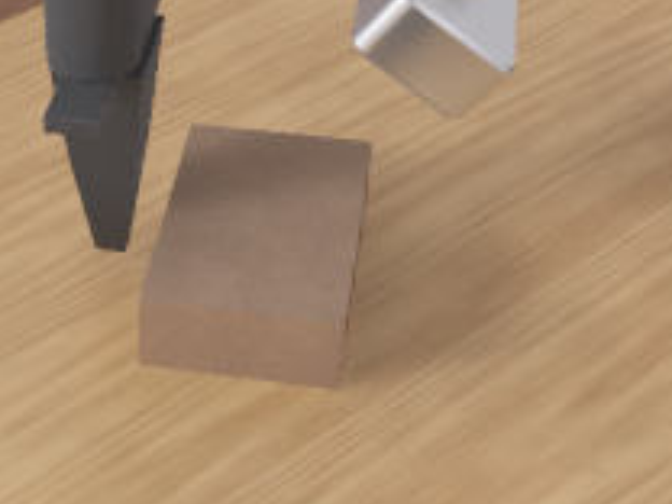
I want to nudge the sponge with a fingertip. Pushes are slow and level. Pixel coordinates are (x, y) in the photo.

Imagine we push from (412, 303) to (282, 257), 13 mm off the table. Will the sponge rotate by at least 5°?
No.
